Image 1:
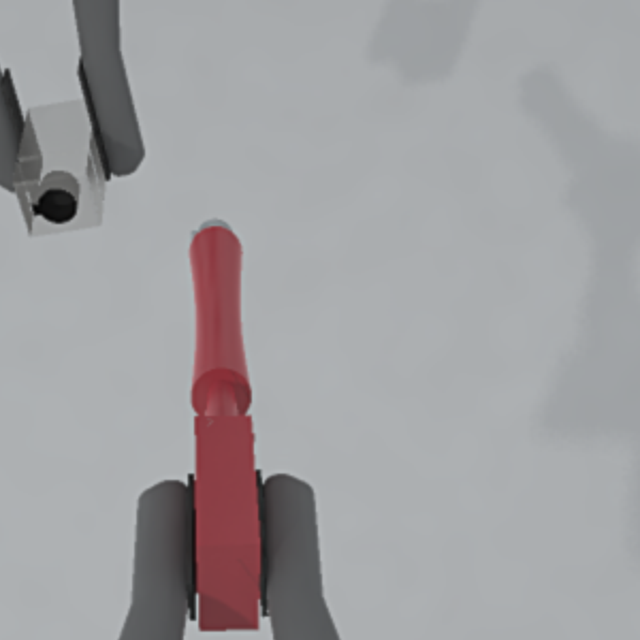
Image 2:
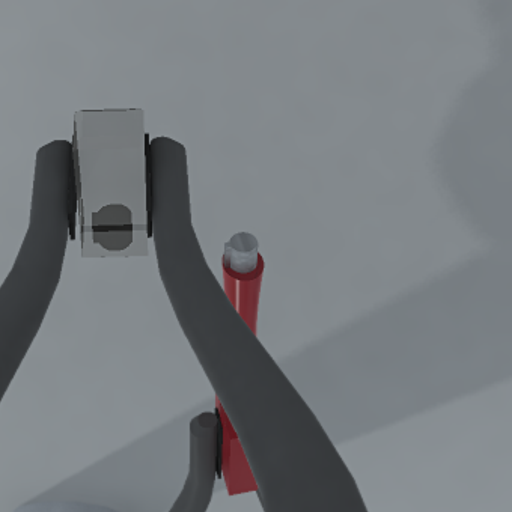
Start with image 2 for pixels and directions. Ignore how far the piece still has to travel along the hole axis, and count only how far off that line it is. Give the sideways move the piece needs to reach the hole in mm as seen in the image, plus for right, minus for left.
-20.9 mm
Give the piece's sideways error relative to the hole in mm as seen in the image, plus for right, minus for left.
+20.9 mm
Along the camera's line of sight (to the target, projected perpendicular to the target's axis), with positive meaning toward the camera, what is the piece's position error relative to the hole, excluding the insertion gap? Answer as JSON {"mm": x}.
{"mm": -5.3}
